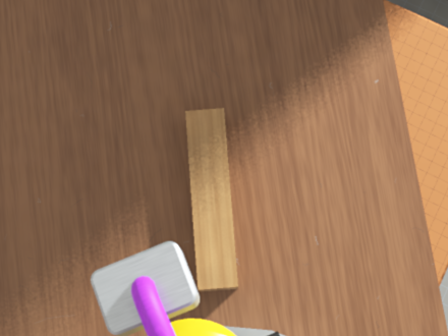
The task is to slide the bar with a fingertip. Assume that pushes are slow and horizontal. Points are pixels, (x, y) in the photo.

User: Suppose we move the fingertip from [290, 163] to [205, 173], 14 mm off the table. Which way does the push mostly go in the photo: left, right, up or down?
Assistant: left

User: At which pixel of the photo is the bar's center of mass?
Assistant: [211, 199]

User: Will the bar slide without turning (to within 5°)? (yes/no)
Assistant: no
